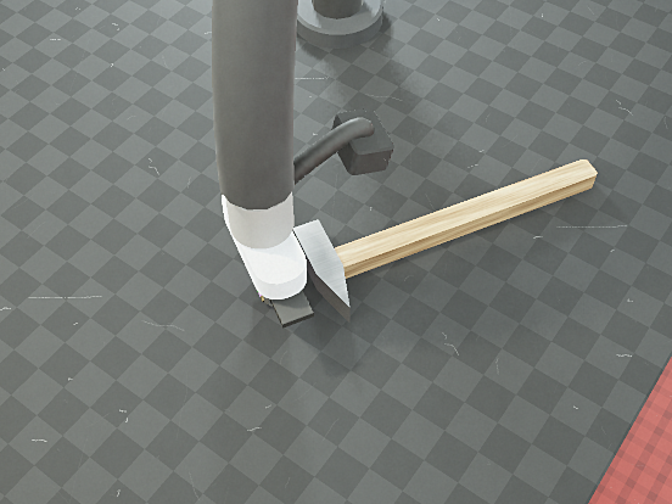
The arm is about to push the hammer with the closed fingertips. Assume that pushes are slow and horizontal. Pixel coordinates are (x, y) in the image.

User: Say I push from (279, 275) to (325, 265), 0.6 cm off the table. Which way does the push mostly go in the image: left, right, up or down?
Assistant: right

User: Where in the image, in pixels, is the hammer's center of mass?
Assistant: (345, 256)

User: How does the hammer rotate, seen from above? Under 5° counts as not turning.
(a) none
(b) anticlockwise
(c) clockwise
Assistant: a
